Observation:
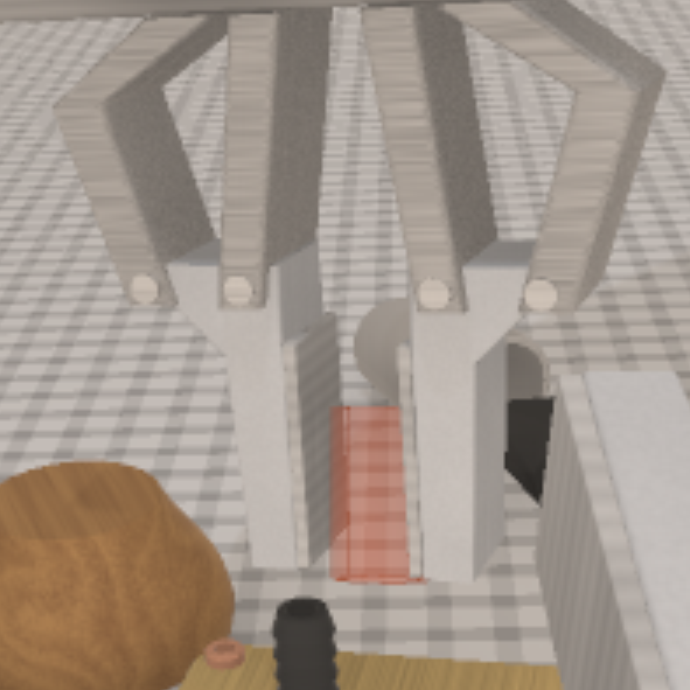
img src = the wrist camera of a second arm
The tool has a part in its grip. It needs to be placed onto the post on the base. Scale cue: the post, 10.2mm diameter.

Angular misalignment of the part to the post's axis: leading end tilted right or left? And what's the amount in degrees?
Left, 3.9°
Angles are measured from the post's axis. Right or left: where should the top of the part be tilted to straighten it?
left
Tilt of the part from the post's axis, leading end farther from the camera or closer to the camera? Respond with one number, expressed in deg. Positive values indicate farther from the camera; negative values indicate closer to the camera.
-23.3
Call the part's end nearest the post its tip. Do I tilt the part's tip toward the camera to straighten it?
No.
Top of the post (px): (302, 609)
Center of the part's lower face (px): (380, 579)
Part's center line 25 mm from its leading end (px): (381, 415)
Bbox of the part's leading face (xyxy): [330, 575, 431, 584]
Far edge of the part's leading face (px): (378, 575)
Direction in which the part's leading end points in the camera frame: [-0.01, 0.99, -0.11]
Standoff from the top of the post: 4.5 mm
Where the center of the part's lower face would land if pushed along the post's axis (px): (382, 606)
